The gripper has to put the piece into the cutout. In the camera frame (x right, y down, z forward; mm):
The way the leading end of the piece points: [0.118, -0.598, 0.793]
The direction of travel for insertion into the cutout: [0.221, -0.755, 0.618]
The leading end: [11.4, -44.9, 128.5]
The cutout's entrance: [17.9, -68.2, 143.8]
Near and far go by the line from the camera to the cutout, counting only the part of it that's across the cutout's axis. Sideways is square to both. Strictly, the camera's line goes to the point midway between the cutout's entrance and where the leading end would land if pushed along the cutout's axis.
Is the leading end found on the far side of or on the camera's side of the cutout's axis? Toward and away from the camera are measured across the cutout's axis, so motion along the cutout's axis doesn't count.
far side
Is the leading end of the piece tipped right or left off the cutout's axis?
left
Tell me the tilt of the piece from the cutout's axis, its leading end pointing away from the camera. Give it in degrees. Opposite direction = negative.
+15
